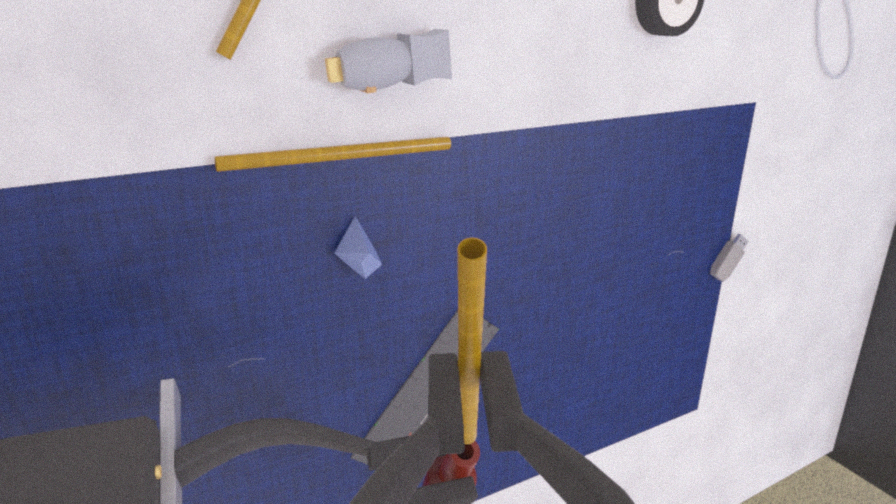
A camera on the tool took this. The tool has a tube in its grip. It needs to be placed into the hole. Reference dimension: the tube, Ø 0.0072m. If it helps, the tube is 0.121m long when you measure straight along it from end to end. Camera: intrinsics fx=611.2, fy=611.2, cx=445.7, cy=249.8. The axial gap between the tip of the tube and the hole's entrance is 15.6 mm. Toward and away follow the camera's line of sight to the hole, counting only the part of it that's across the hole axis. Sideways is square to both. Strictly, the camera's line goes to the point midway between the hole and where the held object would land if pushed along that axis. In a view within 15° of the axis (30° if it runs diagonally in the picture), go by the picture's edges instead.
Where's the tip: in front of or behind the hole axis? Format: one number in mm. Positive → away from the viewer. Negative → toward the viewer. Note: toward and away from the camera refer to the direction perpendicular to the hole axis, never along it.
+0.1
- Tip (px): (467, 435)
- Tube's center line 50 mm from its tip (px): (468, 379)
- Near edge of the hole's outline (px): (460, 459)
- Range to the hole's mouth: 27.0 cm
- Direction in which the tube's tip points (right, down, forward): [0.02, 0.61, 0.79]
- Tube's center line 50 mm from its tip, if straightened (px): (493, 381)
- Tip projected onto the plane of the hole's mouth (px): (460, 448)
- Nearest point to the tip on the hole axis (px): (471, 437)
